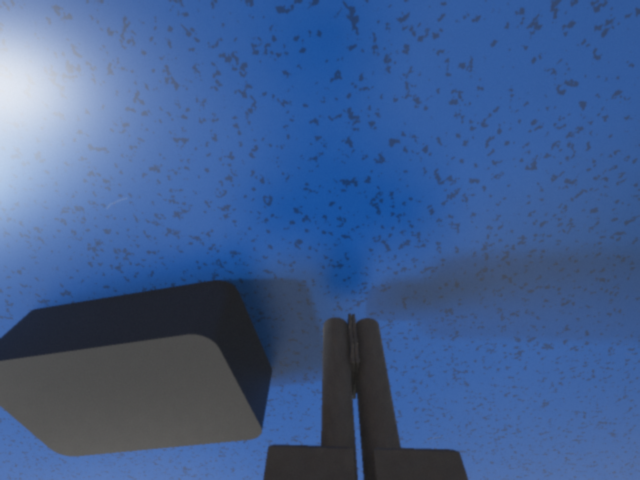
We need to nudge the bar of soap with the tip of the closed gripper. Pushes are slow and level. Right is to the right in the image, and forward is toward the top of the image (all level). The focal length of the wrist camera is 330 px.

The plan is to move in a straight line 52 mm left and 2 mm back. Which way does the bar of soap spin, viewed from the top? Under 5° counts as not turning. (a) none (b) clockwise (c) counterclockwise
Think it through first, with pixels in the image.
The push goes from (350, 331) to (193, 333).
In the image, it goes mostly left.
The center of mass is at (140, 373).
The push's line passes above the center of mass.
Pushing left, above the center of mass, turns it counterclockwise.
Answer: c
